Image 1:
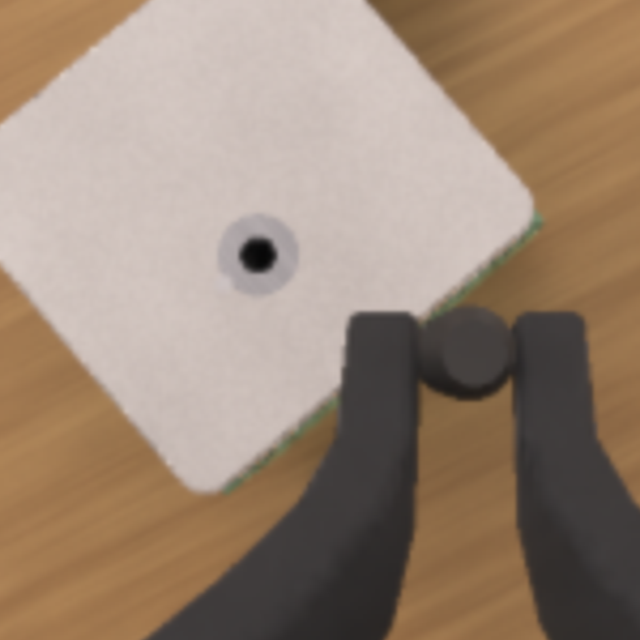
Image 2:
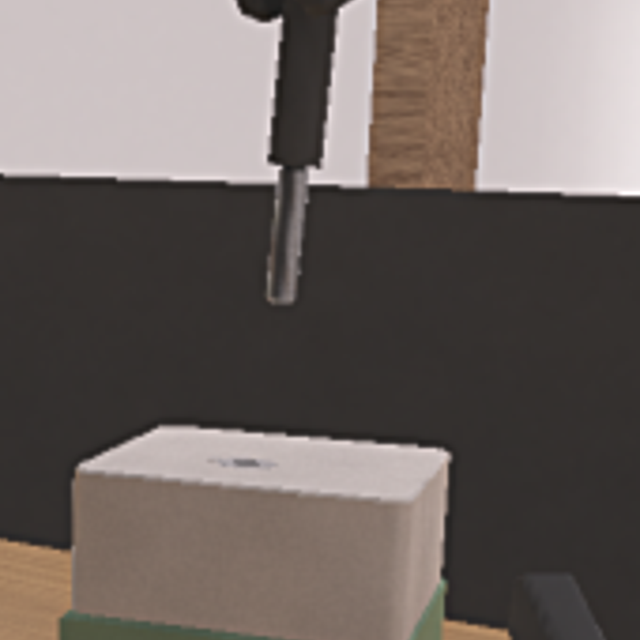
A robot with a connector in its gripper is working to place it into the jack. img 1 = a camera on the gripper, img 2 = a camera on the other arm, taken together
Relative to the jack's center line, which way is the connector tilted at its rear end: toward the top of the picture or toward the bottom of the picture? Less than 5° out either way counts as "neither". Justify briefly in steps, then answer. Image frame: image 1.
Tip at (442, 355)
50 mm back along its center line: (472, 353)
If it were straight, that would be at (433, 368)
The difference has a component of 15.6 px toward the top of the picture
At about 13.88 px/mm, that's 15.6 / 13.88 = 1.1 mm
Its rear end leans asin(1.1 / 50) = 1° that way, so its tip points toward the bottom of the picture
Final answer: neither
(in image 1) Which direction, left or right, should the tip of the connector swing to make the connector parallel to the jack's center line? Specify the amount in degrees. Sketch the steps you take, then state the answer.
Tip at (442, 355)
50 mm back along its center line: (472, 353)
If it were straight, that would be at (433, 368)
The difference has a component of 38.8 px right
At about 13.81 px/mm, that's 38.8 / 13.81 = 2.8 mm
Its rear end leans asin(2.8 / 50) = 3° that way, so its tip points left
Final answer: Right, 3°
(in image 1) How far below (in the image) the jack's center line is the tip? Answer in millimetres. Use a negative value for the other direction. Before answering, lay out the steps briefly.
Tip at (442, 355), jack at (258, 255)
Gap along the axis ≈ 26.3 mm
Pushed straight in, it lands at (444, 351)
Its miss has a component of 96.2 px toward the bottom of the picture
Scale that way ≈ 9.1 px/mm
Offset = 96.2 / 9.1 = 10.6 mm
Final answer: 10.6
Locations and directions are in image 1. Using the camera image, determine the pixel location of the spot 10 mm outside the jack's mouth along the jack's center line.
(248, 252)
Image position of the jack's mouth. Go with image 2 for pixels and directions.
(246, 463)
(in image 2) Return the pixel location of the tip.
(280, 302)
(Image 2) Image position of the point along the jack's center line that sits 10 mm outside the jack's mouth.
(249, 398)
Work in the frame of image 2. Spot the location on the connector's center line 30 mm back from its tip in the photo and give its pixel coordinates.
(304, 72)
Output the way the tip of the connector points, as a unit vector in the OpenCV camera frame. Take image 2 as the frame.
[-0.08, 0.97, 0.21]
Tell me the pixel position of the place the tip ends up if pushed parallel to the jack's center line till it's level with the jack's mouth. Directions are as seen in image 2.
(270, 494)
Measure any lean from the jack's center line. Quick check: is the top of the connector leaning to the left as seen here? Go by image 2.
No.
